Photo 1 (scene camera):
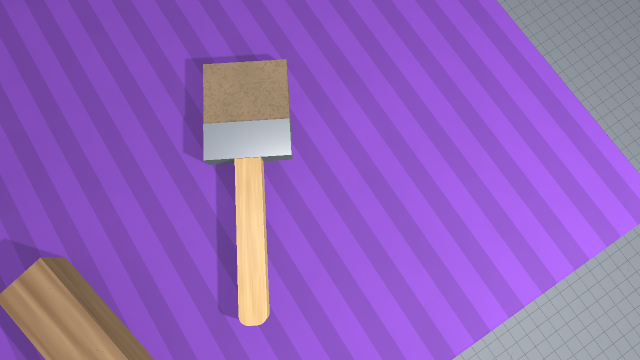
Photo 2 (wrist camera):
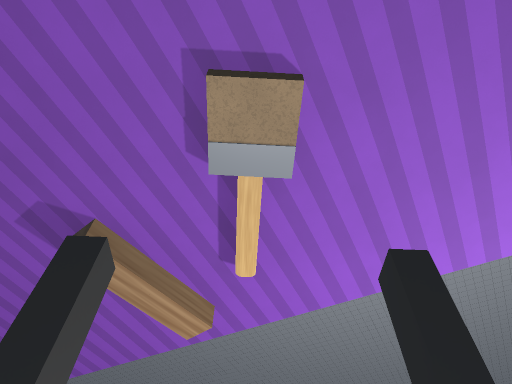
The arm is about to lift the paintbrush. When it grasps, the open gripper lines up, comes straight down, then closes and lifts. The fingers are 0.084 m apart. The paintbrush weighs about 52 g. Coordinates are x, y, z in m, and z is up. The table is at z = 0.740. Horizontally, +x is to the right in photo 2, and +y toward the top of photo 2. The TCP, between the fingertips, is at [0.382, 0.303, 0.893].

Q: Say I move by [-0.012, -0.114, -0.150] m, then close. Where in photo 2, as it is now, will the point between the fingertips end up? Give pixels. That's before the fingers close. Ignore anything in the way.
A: [241, 220]

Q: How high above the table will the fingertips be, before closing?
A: 0.002 m

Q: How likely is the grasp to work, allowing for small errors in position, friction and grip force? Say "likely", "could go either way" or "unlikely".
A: likely

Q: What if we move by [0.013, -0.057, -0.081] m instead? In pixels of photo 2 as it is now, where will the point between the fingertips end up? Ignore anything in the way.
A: [277, 224]

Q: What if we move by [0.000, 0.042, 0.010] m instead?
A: [244, 158]

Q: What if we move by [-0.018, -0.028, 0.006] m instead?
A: [196, 326]
